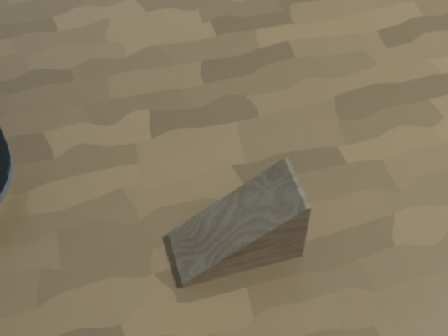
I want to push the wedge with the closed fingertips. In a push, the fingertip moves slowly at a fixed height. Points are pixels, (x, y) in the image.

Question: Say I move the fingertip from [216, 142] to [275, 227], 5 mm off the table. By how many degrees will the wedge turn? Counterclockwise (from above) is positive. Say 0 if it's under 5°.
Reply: -41
